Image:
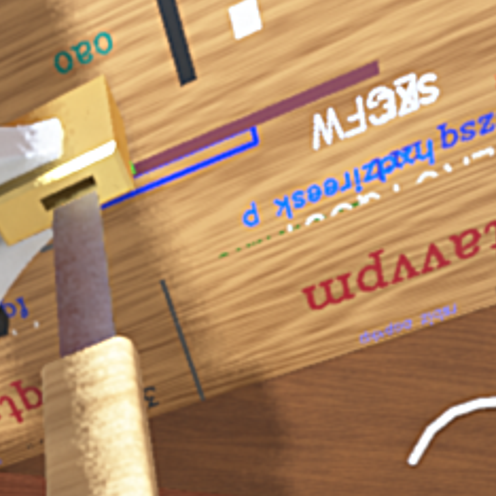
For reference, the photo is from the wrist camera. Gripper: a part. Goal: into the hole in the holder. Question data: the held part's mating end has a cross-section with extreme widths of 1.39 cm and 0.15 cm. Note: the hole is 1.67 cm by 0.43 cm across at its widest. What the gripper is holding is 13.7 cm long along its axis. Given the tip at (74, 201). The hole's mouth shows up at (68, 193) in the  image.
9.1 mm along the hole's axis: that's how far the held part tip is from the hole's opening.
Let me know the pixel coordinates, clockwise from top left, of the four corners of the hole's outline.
(39, 199), (92, 174), (98, 187), (46, 211)
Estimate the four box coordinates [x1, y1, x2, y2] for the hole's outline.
[39, 174, 98, 211]
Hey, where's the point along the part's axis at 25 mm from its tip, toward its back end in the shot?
(80, 259)
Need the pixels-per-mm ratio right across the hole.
3.5
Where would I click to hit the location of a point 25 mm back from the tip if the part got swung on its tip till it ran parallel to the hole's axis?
(80, 259)
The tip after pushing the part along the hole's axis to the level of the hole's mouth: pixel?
(73, 181)
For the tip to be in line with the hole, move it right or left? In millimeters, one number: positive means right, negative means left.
-1.5
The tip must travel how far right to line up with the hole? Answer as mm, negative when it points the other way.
-1.5
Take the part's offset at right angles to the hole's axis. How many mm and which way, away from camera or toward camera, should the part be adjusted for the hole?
3.4 mm away from the camera.
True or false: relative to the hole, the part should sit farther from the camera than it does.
True
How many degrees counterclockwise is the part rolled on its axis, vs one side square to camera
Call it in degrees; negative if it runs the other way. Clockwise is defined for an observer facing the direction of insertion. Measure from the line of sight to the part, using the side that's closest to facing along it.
21
